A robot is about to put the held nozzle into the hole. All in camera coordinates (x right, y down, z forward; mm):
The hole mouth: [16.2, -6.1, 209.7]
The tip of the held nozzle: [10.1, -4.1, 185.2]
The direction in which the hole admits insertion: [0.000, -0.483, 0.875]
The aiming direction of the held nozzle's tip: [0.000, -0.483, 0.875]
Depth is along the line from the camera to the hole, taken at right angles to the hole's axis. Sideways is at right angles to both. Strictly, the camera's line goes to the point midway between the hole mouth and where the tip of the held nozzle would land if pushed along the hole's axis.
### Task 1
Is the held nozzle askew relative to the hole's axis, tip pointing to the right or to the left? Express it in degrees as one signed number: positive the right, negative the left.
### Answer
0.0
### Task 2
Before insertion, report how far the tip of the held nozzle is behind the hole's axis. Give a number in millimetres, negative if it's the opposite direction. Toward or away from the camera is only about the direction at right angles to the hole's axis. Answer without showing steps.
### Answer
-11
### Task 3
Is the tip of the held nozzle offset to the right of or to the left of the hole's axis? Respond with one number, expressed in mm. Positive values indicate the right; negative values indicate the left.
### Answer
-5
